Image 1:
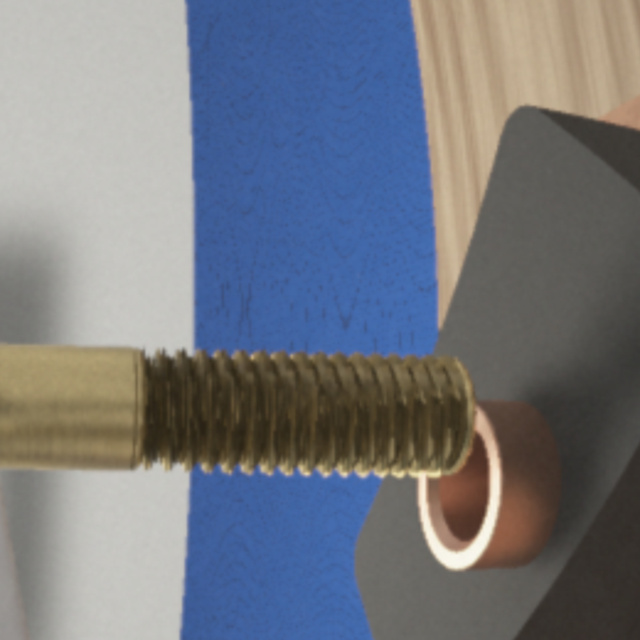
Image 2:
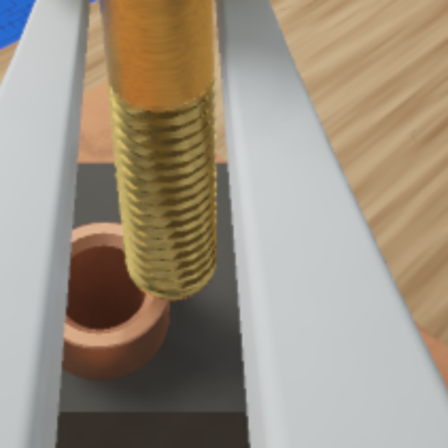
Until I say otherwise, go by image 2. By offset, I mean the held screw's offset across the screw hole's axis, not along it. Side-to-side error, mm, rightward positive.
15 mm
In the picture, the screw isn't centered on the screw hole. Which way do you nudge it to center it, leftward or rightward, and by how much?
Leftward, 15 mm
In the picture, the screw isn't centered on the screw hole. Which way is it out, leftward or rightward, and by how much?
Rightward, 15 mm
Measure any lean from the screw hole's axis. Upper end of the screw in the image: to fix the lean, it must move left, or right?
right
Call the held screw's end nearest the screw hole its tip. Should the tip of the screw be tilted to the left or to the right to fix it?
The tip should be tilted to the left.
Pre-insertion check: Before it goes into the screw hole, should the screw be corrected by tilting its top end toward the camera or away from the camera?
Its top end should be tilted 3° toward the camera.
